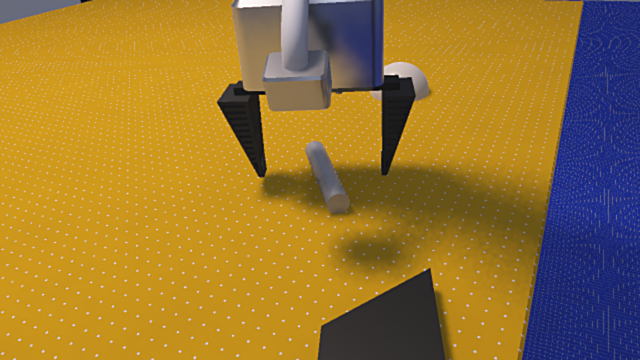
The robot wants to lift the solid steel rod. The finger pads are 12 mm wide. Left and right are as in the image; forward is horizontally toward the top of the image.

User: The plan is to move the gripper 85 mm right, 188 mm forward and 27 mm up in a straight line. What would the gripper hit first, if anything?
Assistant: Nothing
